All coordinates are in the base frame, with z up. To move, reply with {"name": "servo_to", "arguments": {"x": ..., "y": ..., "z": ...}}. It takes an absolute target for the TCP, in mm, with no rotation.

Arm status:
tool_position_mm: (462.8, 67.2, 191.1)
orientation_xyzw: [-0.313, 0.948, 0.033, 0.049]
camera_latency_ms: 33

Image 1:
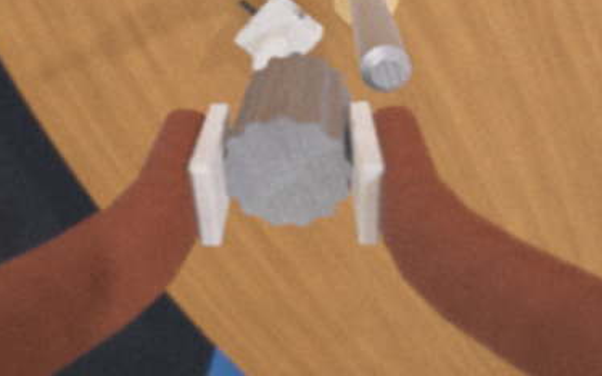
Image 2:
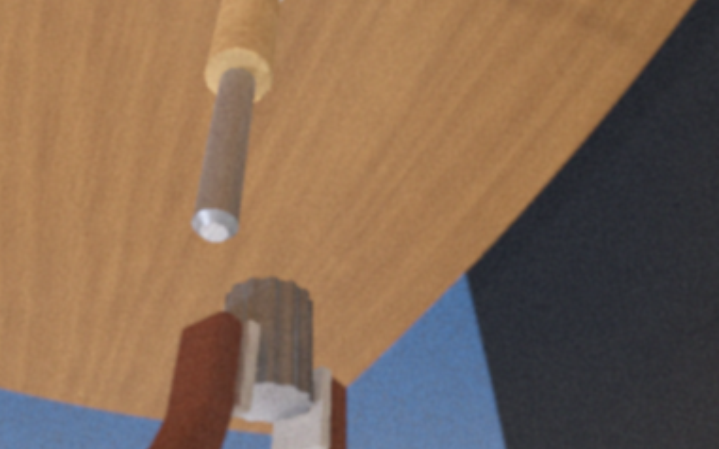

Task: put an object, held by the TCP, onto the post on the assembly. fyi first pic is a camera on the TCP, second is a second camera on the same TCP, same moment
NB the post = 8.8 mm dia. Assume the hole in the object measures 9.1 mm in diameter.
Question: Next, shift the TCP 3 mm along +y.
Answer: {"name": "servo_to", "arguments": {"x": 462.8, "y": 70.2, "z": 191.1}}
